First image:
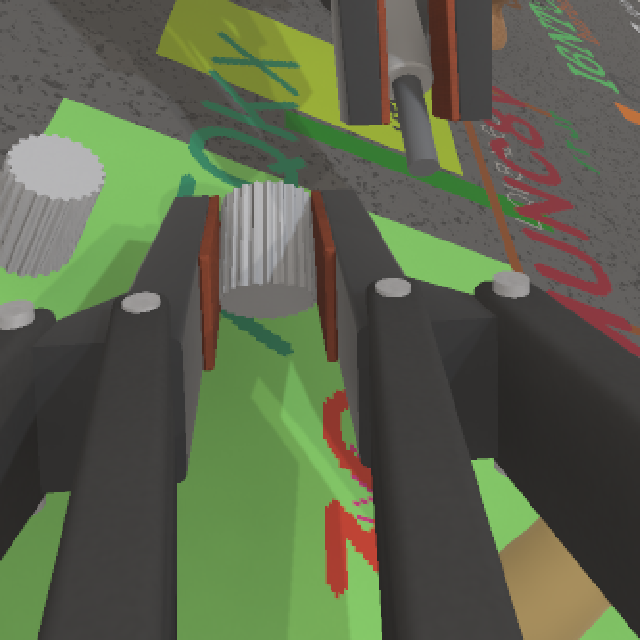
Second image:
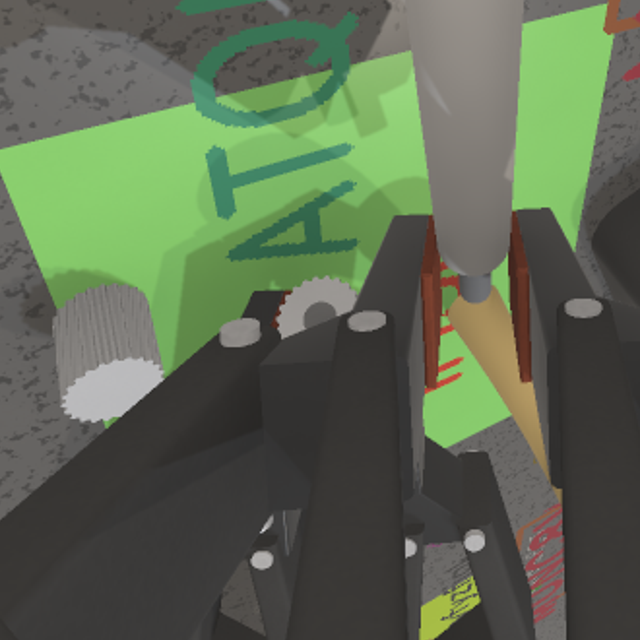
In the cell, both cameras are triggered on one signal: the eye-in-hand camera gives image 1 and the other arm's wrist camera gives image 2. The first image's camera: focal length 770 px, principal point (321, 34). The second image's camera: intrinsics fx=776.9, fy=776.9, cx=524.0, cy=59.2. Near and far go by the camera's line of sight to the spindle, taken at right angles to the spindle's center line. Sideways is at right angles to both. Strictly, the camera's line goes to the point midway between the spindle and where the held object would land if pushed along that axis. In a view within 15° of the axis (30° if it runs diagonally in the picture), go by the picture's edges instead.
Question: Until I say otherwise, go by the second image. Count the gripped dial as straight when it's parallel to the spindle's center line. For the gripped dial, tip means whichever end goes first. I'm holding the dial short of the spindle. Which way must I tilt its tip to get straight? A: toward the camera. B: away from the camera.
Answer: B
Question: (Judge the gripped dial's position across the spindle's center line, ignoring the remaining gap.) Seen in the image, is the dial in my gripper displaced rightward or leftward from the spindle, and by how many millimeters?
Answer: Leftward, 32 mm
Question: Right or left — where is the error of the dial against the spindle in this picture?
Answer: Left
